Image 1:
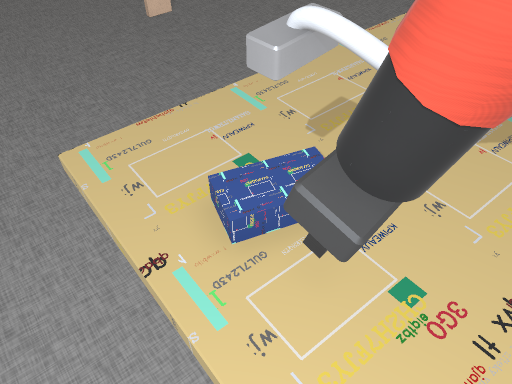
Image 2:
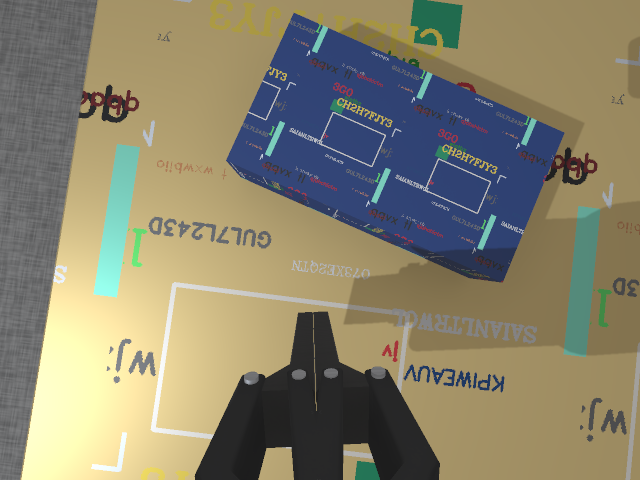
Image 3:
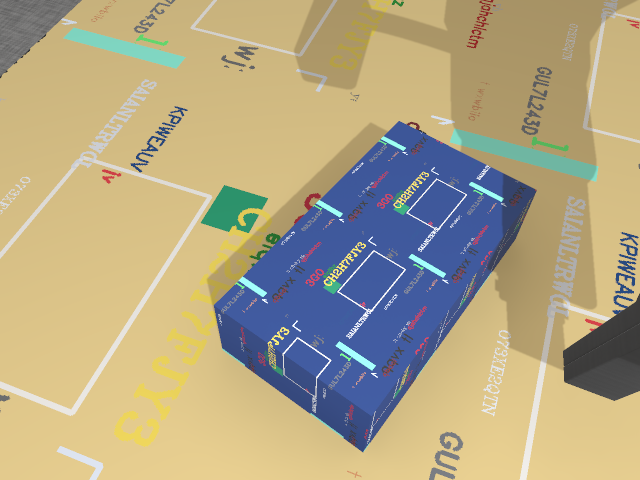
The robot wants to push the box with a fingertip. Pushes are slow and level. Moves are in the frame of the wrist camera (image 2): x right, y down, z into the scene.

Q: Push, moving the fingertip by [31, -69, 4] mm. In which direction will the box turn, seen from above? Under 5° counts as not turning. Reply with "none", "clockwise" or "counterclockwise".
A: none

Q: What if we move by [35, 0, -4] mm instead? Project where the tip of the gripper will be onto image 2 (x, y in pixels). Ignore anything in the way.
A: [392, 336]

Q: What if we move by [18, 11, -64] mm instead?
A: [372, 430]

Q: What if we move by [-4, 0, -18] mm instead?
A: [303, 344]
